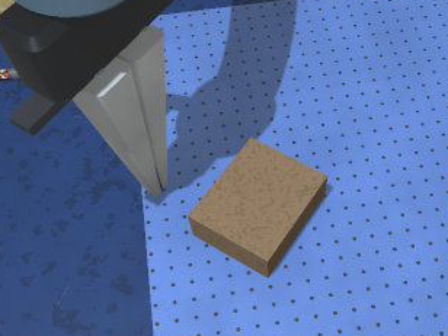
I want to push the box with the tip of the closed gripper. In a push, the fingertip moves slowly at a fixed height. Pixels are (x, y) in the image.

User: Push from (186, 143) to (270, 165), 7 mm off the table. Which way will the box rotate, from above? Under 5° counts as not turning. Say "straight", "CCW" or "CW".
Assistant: CW
